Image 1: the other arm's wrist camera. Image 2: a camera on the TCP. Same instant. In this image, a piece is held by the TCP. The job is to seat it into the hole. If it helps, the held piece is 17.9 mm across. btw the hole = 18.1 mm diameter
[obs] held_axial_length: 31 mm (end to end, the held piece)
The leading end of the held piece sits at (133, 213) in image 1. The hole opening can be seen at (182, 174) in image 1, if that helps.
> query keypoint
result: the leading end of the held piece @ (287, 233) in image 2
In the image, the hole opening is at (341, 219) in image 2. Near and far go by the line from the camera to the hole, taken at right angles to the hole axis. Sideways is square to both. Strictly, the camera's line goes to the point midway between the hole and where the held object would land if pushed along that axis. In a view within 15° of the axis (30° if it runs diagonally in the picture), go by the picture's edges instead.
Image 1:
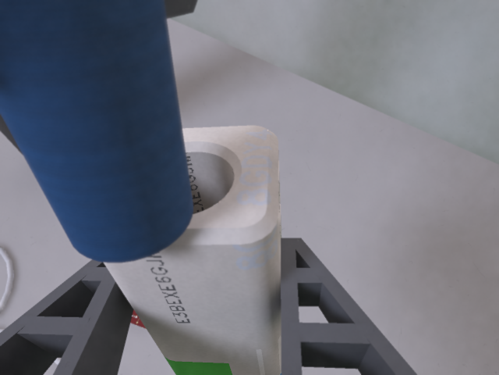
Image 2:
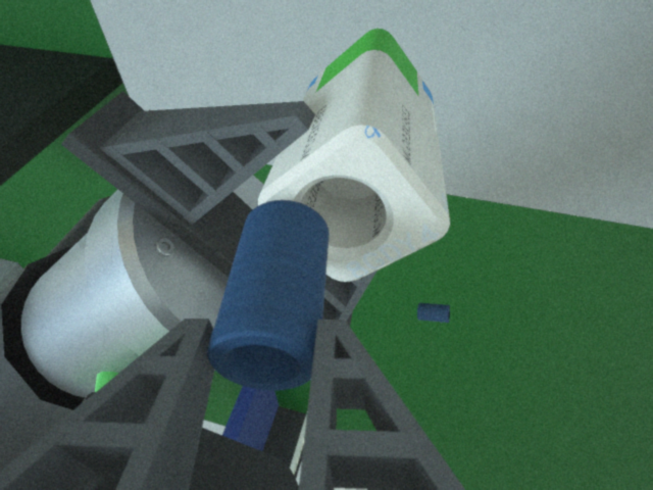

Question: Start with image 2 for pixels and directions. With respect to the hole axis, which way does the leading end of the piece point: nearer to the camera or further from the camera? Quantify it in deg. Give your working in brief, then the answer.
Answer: Leading end at (287, 233)
30 mm back along its center line: (263, 361)
If it were straight, that would be at (247, 353)
The difference has a component of 5.0 px further from the camera
At about 3.47 px/mm, that's 5.0 / 3.47 = 1.4 mm
Its back end leans asin(1.4 / 30) = 3° that way, so its leading end points nearer to the camera
=> nearer, 3 degrees
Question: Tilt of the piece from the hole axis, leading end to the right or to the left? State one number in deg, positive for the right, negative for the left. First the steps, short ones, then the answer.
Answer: Leading end at (287, 233)
30 mm back along its center line: (263, 361)
If it were straight, that would be at (247, 353)
The difference has a component of 16.6 px to the right
At about 6.33 px/mm, that's 16.6 / 6.33 = 2.6 mm
Its back end leans asin(2.6 / 30) = 5° that way, so its leading end points to the left
=> -5
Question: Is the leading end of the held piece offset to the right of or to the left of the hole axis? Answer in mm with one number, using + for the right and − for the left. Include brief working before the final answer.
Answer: Leading end at (287, 233), hole at (341, 219)
Gap along the axis ≈ 1.5 mm
Pushed straight in, it lands at (288, 228)
Its miss has a component of 49.0 px to the left
Scale that way ≈ 4.79 px/mm
Offset = 49.0 / 4.79 = 10.2 mm
=> -10.2
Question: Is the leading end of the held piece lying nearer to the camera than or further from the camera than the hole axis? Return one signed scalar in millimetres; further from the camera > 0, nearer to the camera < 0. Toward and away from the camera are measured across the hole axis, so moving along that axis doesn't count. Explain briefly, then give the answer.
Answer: Image 2: leading end at (287, 233), hole at (341, 219)
Image 1: leading end at (133, 213), hole at (182, 174)
Let g be the gap along the axis, d the offset away from image 2's camera, and s the offset to the right in image 2
s ≈ -10.2 mm
In image 2 it looks 4.8 mm out along the axis: 0.61 g + 0.79 d + 0.08 s = 4.8
In image 1 it looks -3.7 mm out along the axis: 0.81 g - 0.57 d + 0.14 s = -3.7
Solving: g = 1.4 mm, d = 6.0 mm
=> 6.0
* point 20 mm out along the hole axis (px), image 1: (148, 59)
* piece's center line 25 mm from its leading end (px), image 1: (75, 33)
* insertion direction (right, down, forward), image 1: [0.09, 0.75, 0.65]
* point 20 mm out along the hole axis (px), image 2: (328, 291)
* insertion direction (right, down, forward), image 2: [0.14, -0.65, 0.75]
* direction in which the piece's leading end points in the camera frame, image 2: [0.06, -0.70, 0.71]
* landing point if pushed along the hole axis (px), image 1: (136, 220)
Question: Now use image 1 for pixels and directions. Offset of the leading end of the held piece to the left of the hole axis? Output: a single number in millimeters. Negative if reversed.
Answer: 9.3
